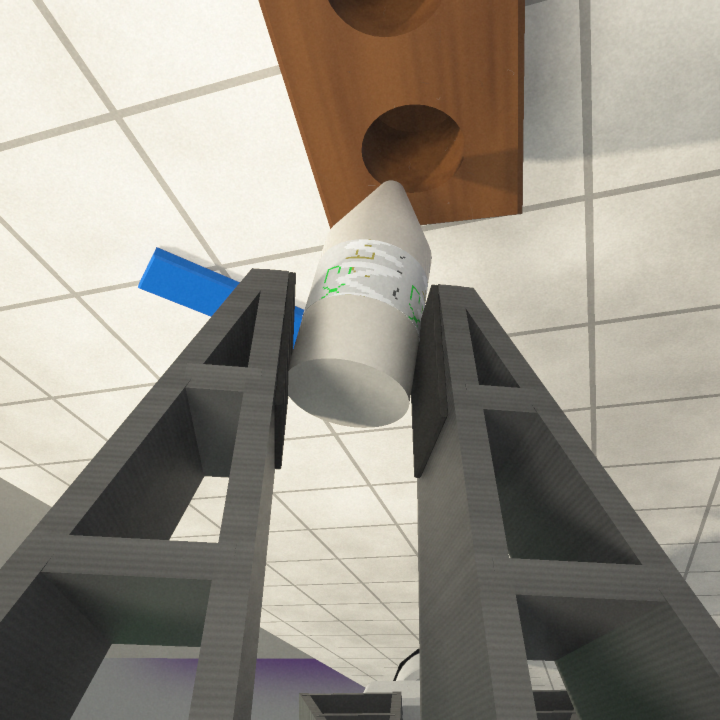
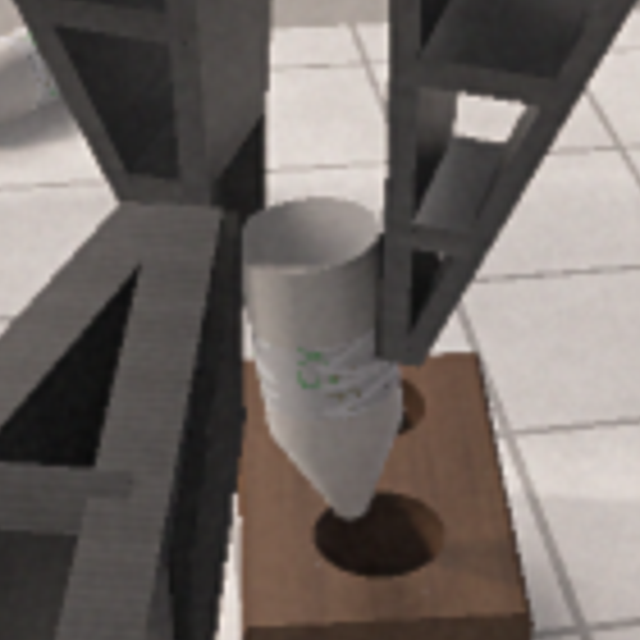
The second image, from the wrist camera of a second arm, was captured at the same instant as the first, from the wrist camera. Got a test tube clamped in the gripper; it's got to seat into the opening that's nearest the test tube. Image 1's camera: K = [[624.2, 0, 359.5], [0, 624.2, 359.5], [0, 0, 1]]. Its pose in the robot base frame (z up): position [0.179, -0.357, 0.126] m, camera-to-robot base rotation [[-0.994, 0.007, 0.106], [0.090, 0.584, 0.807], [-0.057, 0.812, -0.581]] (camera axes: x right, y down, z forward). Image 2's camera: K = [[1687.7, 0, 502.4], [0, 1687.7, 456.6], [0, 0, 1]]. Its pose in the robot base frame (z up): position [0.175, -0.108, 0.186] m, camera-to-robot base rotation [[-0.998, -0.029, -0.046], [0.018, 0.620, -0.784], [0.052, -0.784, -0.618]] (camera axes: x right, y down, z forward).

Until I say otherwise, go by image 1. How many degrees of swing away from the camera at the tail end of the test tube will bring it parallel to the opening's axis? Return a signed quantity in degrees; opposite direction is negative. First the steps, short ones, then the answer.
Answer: Tip at (392, 190)
30 mm back along its center line: (362, 321)
If it were straight, that would be at (386, 321)
The difference has a component of 1.5 px away from the camera
At about 4.22 px/mm, that's 1.5 / 4.22 = 0.4 mm
Its tail end leans asin(0.4 / 30) = 1° that way, so its tip points toward the camera
So: -1
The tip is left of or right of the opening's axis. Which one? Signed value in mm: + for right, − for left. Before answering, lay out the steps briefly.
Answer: Tip at (392, 190), opening at (413, 151)
Gap along the axis ≈ 7.0 mm
Pushed straight in, it lands at (393, 165)
Its miss has a component of 19.4 px left
Scale that way ≈ 5.5 px/mm
Offset = 19.4 / 5.5 = 3.5 mm
So: -3.5
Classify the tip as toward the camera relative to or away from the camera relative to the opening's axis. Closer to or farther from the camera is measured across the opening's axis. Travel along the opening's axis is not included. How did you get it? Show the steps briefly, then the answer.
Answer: Image 1: tip at (392, 190), opening at (413, 151)
Image 2: tip at (351, 507), opening at (379, 533)
Let g be the gap along the axis, d the offset away from image 1's camera, and s the offset to the right in image 1
s ≈ -3.5 mm
In image 1 it looks 6.5 mm out along the axis: 0.59 g + 0.81 d + 0.02 s = 6.5
In image 2 it looks 3.5 mm out along the axis: 0.76 g - 0.65 d - 0.06 s = 3.5
Solving: g = 6.9 mm, d = 3.1 mm
So: Away
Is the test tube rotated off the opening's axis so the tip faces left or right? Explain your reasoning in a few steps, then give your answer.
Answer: Tip at (392, 190)
30 mm back along its center line: (362, 321)
If it were straight, that would be at (386, 321)
The difference has a component of 24.2 px left
At about 6.65 px/mm, that's 24.2 / 6.65 = 3.6 mm
Its tail end leans asin(3.6 / 30) = 7° that way, so its tip points right
So: Right
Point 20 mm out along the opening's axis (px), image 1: (412, 228)
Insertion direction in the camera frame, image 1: [0.06, -0.81, 0.58]
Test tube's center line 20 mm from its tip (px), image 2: (332, 389)
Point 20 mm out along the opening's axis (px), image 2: (380, 419)
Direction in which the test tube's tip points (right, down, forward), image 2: [0.07, 0.78, 0.62]
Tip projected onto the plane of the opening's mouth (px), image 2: (351, 546)
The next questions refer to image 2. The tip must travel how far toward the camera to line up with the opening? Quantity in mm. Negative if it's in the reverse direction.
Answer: -2.7
